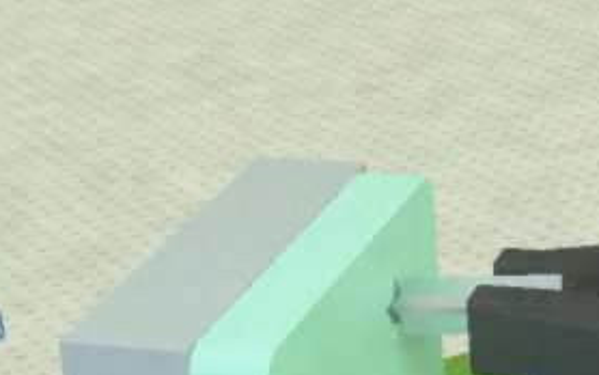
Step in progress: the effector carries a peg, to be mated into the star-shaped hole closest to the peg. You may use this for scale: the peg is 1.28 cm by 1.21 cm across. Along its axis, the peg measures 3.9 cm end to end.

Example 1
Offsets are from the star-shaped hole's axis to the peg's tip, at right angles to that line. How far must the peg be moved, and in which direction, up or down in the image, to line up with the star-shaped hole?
1 mm down

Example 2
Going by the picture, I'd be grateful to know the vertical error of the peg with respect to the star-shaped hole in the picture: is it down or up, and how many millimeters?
Up, 1 mm

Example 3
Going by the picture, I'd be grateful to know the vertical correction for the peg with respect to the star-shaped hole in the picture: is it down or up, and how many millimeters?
Down, 1 mm

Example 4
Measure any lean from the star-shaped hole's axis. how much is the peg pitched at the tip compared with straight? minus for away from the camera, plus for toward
-11°

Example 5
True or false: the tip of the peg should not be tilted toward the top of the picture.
False

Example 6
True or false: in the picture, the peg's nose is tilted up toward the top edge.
False

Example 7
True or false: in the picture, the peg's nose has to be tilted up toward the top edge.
True
